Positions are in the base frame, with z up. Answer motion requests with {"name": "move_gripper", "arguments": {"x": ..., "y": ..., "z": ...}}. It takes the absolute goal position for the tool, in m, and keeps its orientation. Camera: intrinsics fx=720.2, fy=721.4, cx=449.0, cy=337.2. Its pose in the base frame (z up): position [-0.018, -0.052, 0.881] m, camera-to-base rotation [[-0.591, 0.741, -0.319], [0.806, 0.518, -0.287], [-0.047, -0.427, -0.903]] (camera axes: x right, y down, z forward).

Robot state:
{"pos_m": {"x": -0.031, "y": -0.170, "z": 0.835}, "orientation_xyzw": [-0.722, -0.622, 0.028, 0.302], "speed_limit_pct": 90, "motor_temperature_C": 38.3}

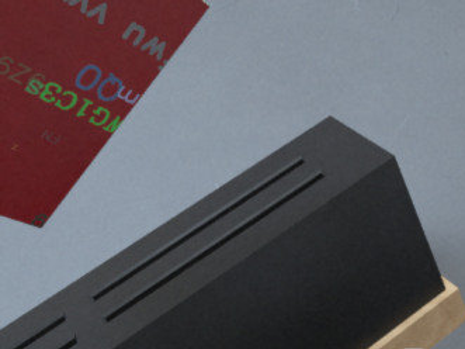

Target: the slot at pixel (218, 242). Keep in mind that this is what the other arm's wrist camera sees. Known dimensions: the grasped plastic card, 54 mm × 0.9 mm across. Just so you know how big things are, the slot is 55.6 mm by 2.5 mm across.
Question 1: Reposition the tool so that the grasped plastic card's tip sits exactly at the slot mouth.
{"name": "move_gripper", "arguments": {"x": -0.030, "y": -0.156, "z": 0.807}}
